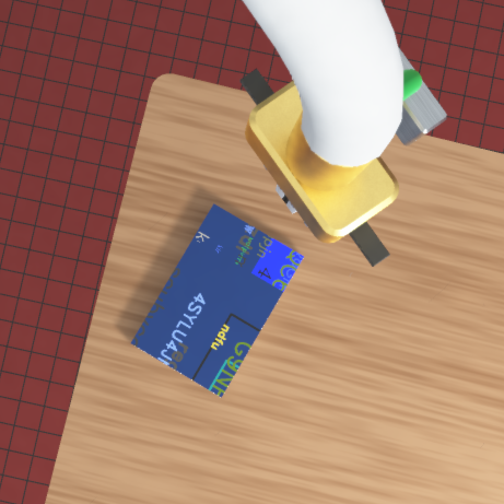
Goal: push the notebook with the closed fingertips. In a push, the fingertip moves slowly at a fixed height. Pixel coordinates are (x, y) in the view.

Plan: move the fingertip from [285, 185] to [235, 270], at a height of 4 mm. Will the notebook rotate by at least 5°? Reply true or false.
false
